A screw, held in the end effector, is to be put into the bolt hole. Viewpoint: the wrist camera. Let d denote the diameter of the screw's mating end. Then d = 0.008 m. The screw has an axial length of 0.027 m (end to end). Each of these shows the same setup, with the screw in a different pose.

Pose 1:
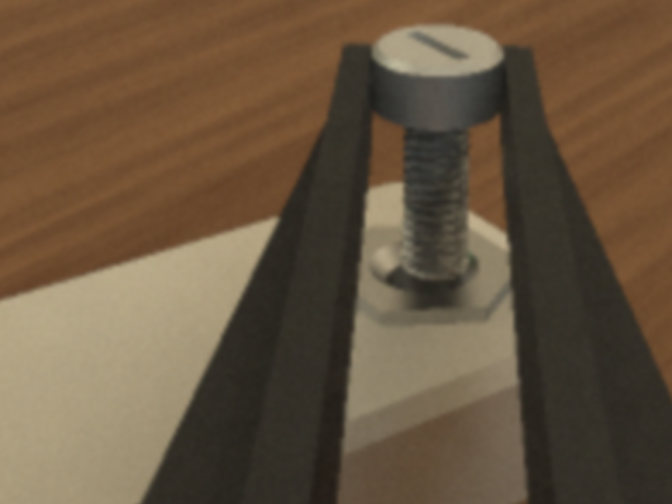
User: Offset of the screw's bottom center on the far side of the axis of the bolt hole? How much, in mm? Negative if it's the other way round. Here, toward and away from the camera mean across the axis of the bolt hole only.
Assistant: -3
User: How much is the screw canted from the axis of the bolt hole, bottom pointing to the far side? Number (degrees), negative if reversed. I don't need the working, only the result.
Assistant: -0.4
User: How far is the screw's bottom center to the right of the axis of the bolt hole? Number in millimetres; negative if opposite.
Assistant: 1
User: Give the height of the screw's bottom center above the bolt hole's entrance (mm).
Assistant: 1

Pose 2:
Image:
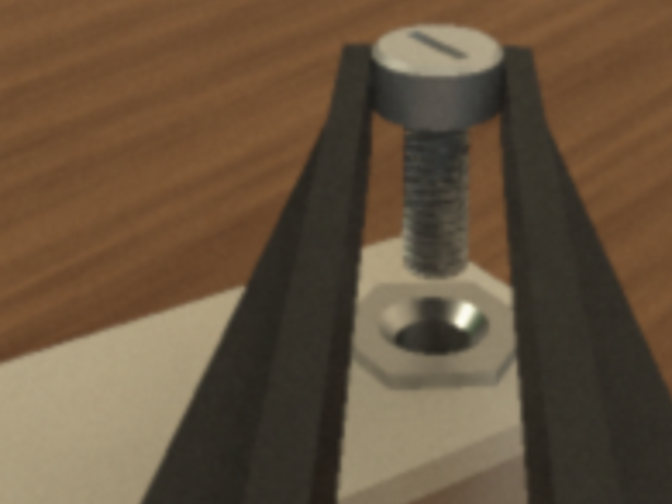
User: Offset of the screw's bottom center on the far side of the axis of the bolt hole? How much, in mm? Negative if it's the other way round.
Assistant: 0
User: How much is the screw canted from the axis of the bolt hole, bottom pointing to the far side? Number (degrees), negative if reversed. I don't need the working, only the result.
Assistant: 0.0
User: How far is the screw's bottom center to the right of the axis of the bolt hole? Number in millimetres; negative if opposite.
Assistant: 0
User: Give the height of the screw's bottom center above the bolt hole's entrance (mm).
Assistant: 8

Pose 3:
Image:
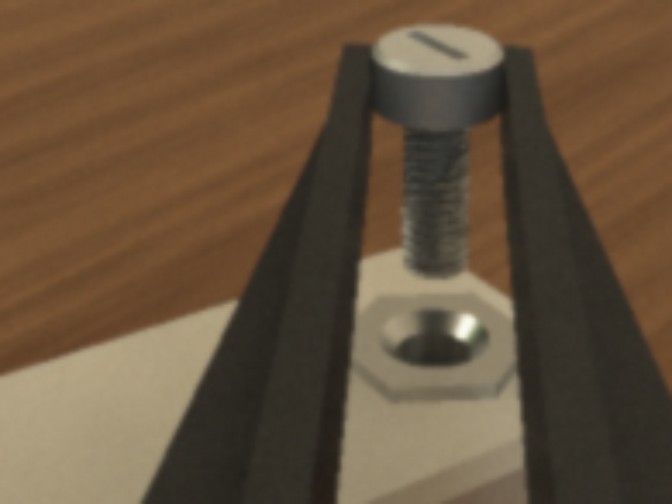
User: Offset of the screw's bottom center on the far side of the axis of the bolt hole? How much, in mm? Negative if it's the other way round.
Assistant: 0
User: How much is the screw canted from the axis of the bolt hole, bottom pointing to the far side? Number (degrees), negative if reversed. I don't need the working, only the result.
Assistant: 0.0
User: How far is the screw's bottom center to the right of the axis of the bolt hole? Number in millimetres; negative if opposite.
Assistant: 0
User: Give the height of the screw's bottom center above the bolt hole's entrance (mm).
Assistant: 9

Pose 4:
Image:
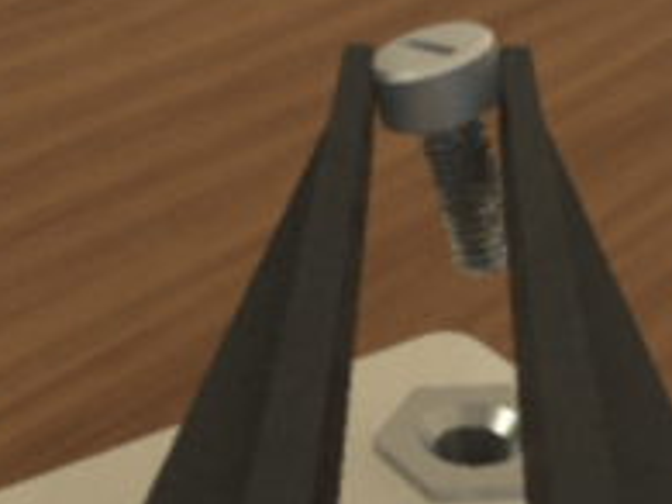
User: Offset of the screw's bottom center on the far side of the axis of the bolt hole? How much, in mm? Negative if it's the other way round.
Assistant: 1
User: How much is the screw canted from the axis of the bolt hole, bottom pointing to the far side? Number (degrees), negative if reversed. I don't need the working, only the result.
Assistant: -0.1
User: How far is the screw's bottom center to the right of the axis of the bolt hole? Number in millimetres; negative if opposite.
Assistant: 2
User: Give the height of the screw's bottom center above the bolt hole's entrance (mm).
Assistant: 22

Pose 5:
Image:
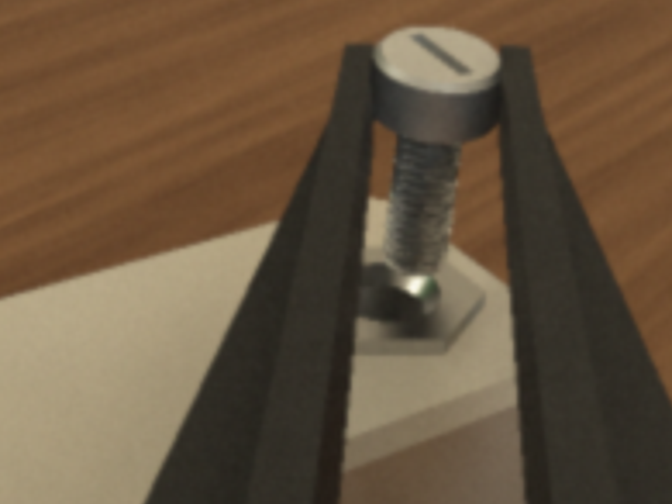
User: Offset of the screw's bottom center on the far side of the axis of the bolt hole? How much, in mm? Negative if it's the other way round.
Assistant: 2
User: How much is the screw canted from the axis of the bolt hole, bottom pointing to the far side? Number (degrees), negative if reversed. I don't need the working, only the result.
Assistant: 4.4
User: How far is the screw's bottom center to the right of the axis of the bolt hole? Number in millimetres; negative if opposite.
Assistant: 3
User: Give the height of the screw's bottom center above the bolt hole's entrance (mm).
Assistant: 3

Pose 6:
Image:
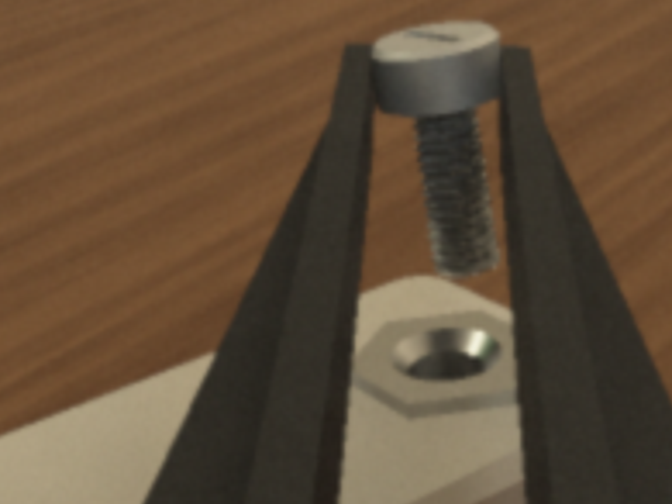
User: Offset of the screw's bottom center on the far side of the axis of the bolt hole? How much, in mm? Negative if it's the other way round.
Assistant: -2
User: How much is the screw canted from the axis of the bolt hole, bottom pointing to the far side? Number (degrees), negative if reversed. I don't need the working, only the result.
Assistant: -4.1
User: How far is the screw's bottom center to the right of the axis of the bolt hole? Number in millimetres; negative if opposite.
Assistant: 3
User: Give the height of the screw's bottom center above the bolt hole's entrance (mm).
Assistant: 11

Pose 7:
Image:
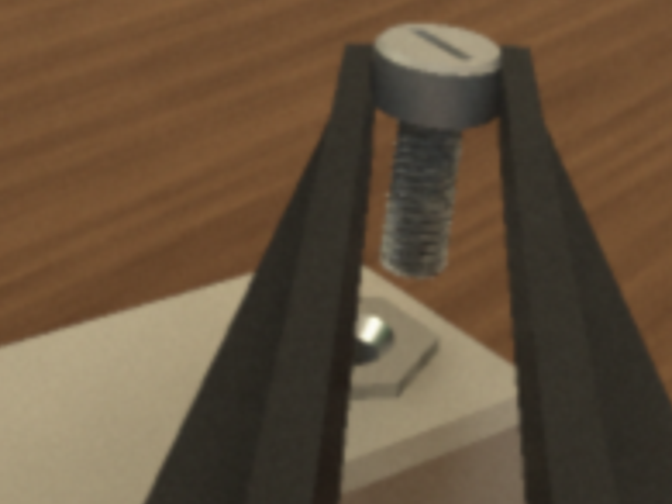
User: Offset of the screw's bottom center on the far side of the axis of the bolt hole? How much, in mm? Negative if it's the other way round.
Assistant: 0
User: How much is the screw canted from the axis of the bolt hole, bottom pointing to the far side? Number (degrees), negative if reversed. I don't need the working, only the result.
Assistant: 0.9
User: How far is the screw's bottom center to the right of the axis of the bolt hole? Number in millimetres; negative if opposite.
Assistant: 9
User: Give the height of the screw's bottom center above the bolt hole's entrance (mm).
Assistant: 9

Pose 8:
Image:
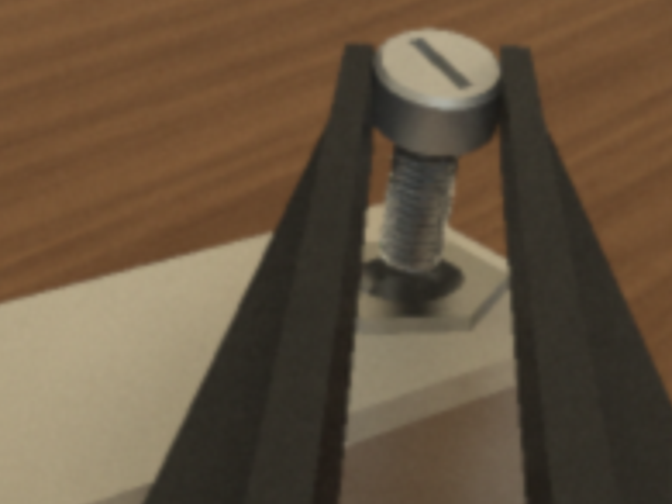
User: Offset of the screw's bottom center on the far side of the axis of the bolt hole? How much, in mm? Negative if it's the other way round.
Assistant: 4
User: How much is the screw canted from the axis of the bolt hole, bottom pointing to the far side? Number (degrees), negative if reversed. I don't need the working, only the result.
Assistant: 16.1
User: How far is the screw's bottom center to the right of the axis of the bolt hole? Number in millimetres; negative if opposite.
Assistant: 0
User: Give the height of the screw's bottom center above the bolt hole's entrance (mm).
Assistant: 1
